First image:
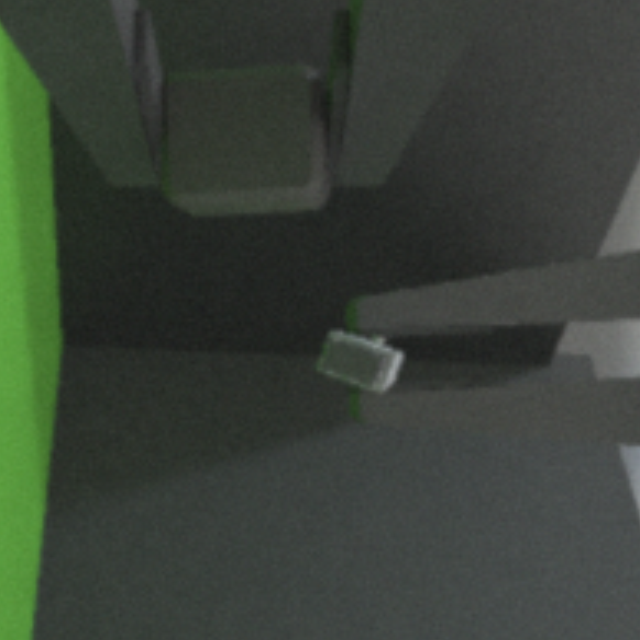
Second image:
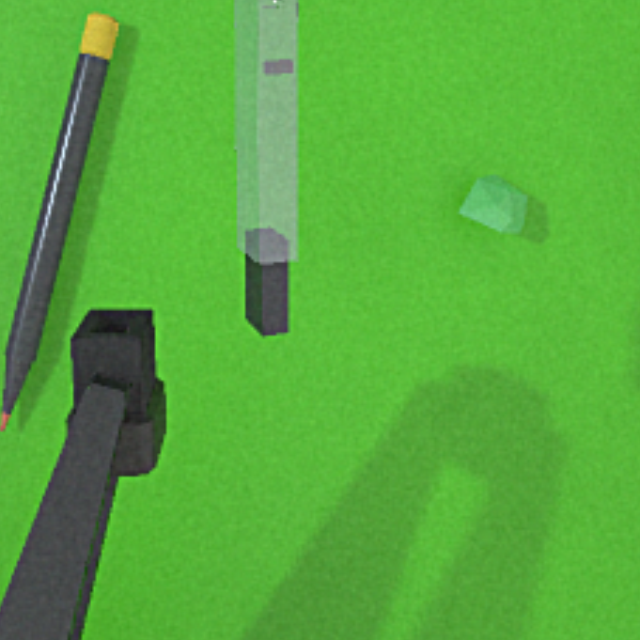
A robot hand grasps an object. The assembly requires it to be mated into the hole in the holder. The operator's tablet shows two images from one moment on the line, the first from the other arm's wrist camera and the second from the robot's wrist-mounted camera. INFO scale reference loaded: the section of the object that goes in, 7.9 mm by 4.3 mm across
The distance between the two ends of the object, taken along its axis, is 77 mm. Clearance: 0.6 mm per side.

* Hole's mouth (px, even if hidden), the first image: (265, 168)
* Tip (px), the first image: (351, 362)
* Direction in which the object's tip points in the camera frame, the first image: [-0.13, 0.10, -0.99]
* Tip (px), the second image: (266, 326)
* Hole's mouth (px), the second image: (113, 322)
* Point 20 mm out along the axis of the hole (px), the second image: (107, 206)
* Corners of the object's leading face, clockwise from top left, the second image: (245, 320), (270, 317), (288, 333), (262, 337)
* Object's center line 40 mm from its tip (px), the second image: (265, 70)
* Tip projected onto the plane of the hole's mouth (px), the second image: (267, 342)
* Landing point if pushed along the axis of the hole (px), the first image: (350, 363)

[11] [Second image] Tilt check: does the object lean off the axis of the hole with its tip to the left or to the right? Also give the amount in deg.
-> 0 degrees

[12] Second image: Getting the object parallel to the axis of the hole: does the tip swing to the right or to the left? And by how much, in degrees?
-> 0 degrees

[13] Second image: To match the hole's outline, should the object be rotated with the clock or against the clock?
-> with

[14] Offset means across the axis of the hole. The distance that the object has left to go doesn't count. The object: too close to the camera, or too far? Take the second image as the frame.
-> Too close

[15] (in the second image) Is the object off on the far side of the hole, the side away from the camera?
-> No

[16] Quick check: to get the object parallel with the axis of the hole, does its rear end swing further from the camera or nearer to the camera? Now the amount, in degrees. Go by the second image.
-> Further, 1 degree

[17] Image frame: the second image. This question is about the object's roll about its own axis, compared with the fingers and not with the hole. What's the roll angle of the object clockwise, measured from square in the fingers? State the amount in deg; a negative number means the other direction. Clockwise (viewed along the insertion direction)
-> -22

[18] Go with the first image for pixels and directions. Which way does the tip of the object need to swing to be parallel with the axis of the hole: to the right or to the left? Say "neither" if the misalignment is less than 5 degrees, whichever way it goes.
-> neither

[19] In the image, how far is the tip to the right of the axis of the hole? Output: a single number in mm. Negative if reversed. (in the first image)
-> +11.4
